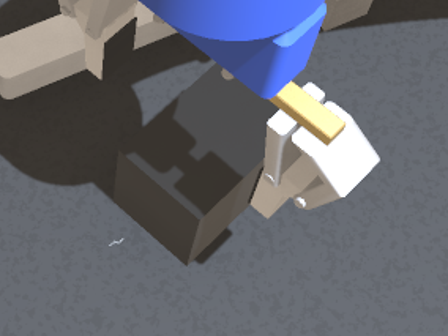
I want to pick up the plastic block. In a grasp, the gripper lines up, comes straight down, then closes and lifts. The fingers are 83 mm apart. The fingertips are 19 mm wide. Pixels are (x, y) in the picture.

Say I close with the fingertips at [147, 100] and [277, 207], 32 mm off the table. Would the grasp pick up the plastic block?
Yes.
